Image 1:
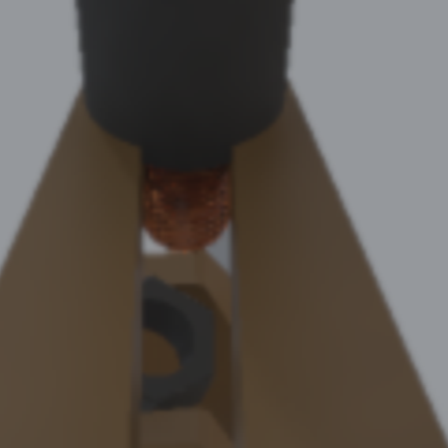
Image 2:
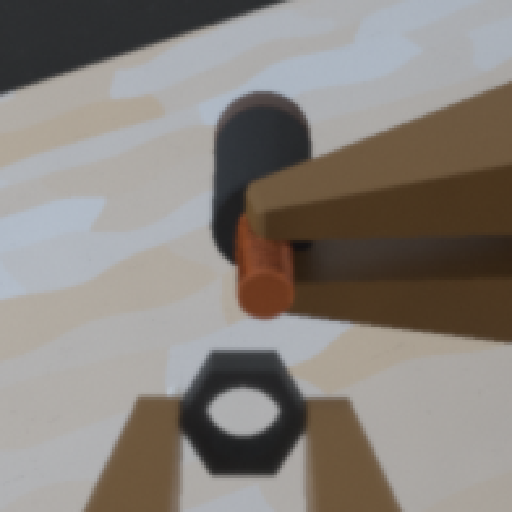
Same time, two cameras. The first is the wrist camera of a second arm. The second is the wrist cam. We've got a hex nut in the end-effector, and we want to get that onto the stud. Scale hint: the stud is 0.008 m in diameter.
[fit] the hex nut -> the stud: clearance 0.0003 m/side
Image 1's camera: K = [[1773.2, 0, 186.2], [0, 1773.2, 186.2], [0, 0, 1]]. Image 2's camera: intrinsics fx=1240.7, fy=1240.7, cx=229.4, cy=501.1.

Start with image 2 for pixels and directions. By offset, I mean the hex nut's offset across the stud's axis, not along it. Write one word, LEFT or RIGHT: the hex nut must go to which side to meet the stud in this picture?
RIGHT
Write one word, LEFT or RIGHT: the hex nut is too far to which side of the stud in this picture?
LEFT
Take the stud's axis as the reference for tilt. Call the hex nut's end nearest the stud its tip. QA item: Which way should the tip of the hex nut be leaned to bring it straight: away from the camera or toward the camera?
The tip should be leaned 13.0° toward the camera.
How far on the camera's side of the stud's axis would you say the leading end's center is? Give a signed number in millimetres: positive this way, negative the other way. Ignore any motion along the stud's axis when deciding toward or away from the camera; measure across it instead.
+3.2
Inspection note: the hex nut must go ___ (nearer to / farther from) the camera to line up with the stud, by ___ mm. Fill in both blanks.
Farther from, 3.2 mm
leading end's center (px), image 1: (153, 337)
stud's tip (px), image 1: (184, 215)
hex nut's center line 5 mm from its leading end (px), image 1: (143, 358)
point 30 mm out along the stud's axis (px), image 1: (185, 366)
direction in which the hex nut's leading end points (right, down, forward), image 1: [0.23, -0.51, -0.83]
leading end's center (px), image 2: (243, 401)
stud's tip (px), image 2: (264, 296)
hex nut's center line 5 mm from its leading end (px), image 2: (243, 418)
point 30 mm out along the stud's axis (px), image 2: (266, 428)
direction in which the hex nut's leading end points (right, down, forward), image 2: [0.01, -0.45, 0.89]
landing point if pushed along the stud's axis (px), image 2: (244, 276)
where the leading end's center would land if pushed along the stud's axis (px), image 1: (148, 188)
